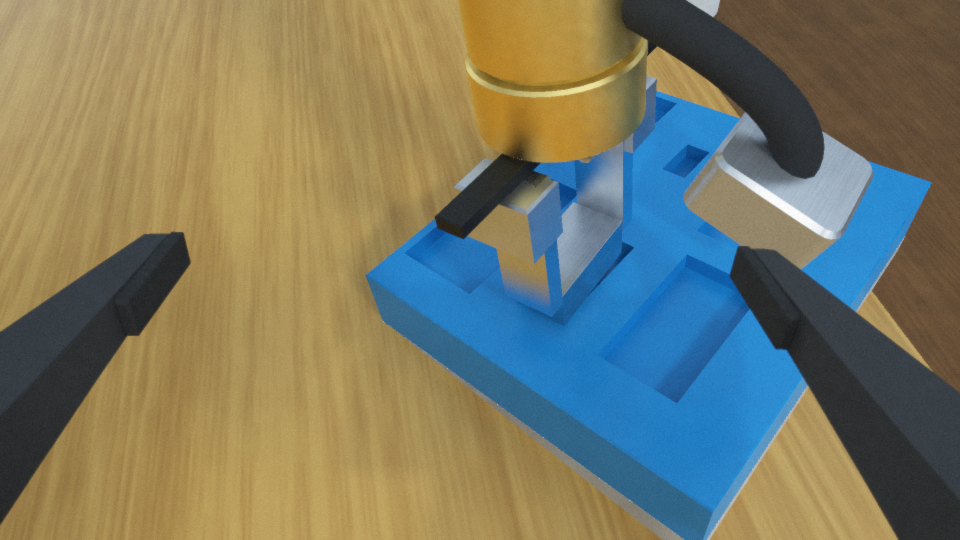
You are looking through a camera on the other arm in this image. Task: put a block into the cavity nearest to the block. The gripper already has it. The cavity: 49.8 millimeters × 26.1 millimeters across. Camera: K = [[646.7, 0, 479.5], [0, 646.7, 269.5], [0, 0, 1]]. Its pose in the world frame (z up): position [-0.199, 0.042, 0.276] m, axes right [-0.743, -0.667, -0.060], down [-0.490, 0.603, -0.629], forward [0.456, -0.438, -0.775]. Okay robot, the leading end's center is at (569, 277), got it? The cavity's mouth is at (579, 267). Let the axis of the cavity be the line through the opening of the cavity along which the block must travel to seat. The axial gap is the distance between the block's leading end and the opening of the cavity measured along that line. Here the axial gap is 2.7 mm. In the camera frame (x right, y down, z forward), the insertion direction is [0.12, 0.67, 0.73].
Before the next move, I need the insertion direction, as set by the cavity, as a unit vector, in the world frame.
[-0.08, 0.00, -1.00]
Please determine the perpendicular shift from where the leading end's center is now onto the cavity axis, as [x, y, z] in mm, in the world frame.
[1.4, -9.2, -0.1]
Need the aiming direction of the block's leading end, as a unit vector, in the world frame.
[-0.08, -0.03, -1.00]
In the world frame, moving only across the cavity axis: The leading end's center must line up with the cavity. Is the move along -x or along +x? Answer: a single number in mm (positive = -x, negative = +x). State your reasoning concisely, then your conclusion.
Move right ≈ 4.5 mm, along [-0.79, -0.61, 0.07]
Move to the far side ≈ 8.2 mm, along [0.61, -0.79, -0.05]
x: 4.5 × -0.79 + 8.2 × 0.61 = 1.4 mm
=> -1.4
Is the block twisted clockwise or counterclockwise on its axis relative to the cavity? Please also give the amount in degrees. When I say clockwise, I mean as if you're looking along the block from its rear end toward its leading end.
5 degrees counterclockwise
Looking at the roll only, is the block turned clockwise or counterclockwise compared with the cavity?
Counterclockwise
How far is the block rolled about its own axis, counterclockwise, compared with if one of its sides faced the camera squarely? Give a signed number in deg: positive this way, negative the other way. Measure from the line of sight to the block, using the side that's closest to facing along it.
-35
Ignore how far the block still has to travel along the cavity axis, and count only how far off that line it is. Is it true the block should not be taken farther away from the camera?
No
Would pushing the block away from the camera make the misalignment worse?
No
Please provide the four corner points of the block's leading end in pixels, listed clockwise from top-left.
(574, 233), (621, 252), (564, 326), (516, 302)
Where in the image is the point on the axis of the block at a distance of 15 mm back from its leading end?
(568, 254)
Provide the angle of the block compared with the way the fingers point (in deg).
3
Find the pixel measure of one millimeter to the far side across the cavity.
1.6
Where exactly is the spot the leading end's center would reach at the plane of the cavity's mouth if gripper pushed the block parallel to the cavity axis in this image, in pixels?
(570, 280)
